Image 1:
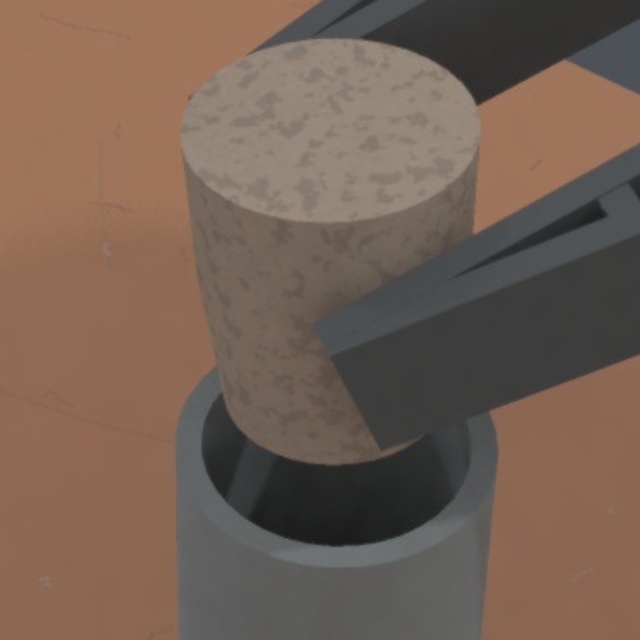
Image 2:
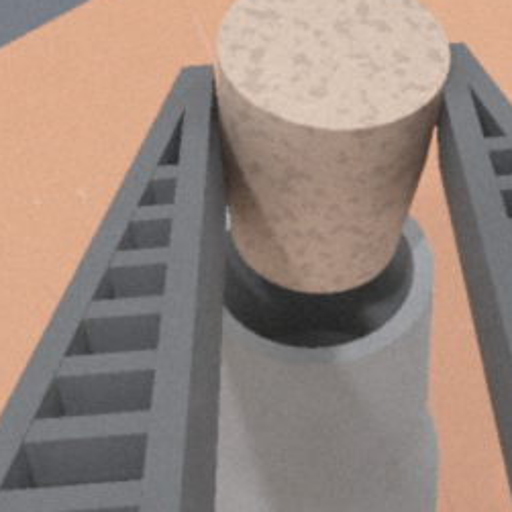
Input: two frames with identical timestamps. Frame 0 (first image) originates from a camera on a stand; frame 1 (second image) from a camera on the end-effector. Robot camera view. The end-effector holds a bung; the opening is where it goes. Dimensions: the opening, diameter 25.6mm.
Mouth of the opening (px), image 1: (336, 443)
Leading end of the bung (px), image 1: (335, 387)
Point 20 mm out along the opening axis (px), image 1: (342, 294)
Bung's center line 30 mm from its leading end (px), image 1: (330, 131)
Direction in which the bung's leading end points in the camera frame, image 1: [0.06, 0.75, 0.66]
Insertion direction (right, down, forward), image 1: [0.02, 0.70, 0.71]
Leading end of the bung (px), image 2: (315, 226)
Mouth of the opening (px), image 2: (313, 266)
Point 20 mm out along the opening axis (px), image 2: (310, 159)
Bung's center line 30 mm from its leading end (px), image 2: (333, 49)
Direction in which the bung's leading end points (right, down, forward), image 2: [-0.05, 0.74, 0.67]
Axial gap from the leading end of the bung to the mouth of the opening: 7.5 mm
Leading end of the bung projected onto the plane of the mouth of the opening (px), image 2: (316, 265)
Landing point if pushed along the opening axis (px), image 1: (333, 441)

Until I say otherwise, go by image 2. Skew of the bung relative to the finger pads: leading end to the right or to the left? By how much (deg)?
Left, 8°

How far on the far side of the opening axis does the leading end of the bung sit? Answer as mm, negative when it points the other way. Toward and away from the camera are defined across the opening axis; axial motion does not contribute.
0.1

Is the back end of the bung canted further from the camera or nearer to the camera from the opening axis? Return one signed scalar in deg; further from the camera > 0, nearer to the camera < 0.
1

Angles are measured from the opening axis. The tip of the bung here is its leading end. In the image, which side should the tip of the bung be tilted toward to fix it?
Right

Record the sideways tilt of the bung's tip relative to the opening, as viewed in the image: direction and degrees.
Left, 5°

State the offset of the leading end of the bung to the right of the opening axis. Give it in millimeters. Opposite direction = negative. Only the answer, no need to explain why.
0.3
